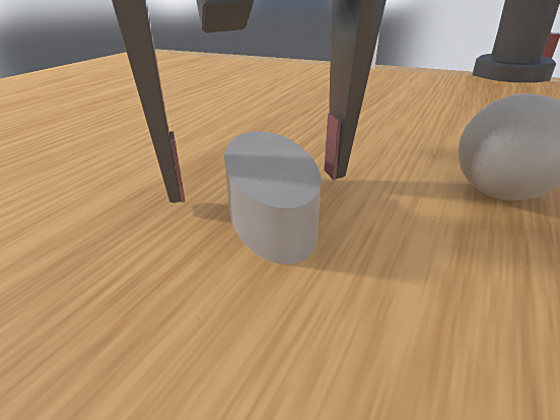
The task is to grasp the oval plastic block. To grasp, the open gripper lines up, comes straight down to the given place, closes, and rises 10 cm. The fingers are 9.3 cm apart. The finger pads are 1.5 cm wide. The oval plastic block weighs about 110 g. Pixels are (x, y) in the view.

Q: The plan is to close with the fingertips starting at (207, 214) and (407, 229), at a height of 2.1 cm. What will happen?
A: It slips out as the fingers close.
